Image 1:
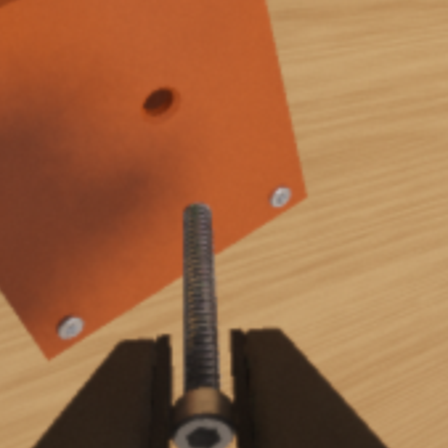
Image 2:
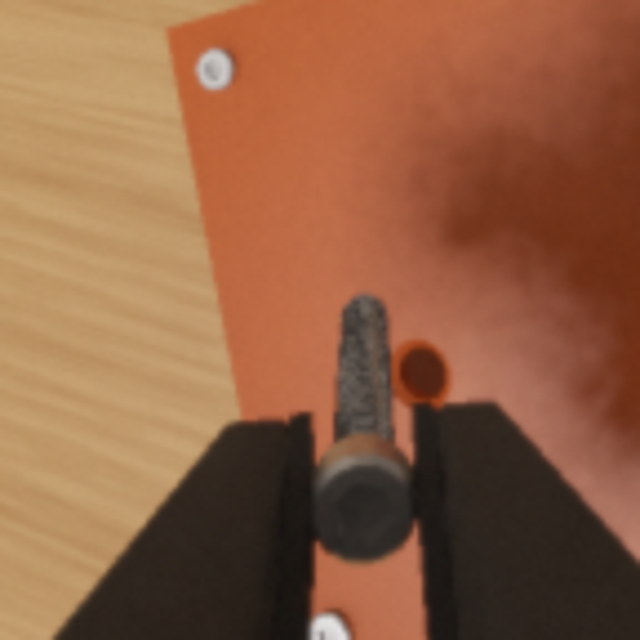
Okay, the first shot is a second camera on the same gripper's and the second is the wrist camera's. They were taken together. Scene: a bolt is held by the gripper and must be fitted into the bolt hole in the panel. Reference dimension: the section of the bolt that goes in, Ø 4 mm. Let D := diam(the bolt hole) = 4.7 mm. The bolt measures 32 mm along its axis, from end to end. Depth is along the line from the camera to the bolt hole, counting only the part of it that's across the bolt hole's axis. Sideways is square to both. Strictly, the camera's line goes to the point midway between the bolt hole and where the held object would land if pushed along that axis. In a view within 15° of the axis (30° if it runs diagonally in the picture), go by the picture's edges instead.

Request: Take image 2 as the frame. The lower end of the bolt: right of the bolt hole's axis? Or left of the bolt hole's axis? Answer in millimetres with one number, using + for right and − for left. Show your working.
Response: Tip at [364, 316], bolt hole at [419, 375]
Gap along the axis ≈ 13.6 mm
Pushed straight in, it lands at [429, 281]
Its miss has a component of 9.5 px right
Scale that way ≈ 10.11 px/mm
Offset = 9.5 / 10.11 = 0.9 mm
Final answer: 0.9

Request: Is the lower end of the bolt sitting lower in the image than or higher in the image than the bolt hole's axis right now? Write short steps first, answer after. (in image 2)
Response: Tip at [364, 316], bolt hole at [419, 375]
Gap along the axis ≈ 13.6 mm
Pushed straight in, it lands at [429, 281]
Its miss has a component of 95.5 px up in the image
Scale that way ≈ 11.45 px/mm
Offset = 95.5 / 11.45 = 8.3 mm
Final answer: higher

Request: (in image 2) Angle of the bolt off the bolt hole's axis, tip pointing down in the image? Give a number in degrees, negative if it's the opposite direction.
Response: -5
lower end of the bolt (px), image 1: [197, 212]
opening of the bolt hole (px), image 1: [161, 105]
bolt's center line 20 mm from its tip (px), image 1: [200, 335]
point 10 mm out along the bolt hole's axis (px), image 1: [192, 146]
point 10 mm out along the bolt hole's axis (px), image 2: [372, 409]
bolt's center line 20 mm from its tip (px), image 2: [363, 422]
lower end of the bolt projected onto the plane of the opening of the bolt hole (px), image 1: [155, 152]
